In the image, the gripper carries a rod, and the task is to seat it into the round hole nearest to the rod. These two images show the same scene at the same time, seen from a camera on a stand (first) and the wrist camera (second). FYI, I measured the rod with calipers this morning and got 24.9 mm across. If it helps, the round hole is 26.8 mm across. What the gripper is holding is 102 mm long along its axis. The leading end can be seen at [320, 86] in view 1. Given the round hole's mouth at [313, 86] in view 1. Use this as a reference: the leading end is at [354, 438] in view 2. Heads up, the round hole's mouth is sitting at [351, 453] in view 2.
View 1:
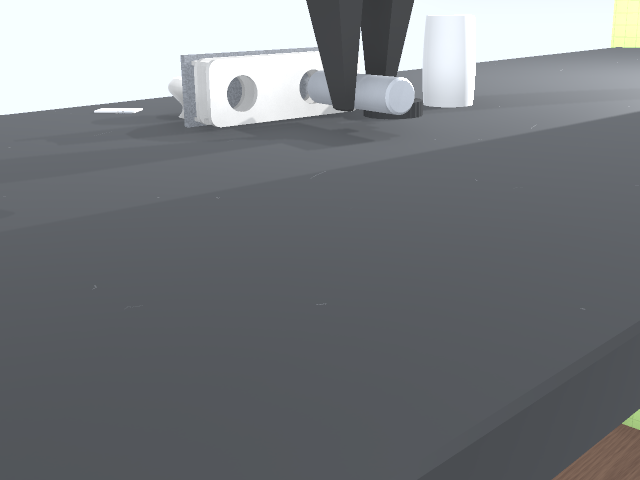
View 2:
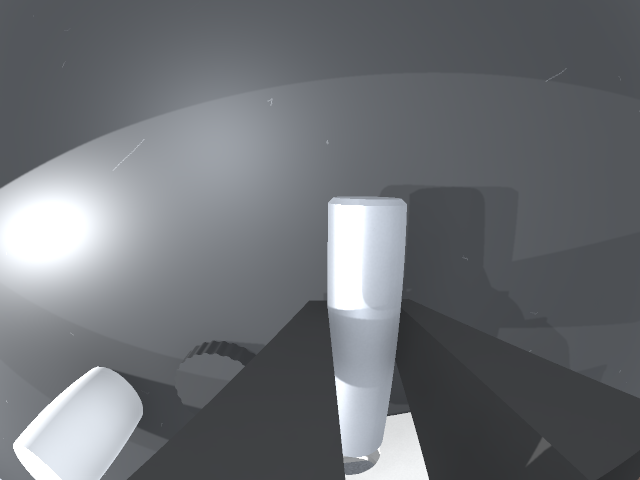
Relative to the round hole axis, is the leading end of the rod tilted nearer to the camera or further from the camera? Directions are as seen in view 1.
further
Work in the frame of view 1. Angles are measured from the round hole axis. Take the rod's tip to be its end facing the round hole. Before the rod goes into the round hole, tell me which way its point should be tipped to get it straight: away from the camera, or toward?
Toward
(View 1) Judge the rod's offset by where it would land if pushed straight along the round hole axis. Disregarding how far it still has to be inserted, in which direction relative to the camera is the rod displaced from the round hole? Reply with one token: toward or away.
toward
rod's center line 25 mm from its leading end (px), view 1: [338, 89]
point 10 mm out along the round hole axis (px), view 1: [321, 87]
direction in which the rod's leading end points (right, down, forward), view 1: [-0.54, -0.22, 0.82]
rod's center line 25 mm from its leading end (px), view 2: [357, 398]
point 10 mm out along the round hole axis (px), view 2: [349, 439]
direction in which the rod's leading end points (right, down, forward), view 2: [0.00, 0.98, 0.18]
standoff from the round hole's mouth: 11.2 mm
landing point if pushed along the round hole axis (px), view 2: [355, 453]
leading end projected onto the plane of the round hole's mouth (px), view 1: [311, 85]
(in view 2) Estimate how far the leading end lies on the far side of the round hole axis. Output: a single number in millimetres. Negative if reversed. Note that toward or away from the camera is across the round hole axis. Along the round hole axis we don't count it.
-0.9
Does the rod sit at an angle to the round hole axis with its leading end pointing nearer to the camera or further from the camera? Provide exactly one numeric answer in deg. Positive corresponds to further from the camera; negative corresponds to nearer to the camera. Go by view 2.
1
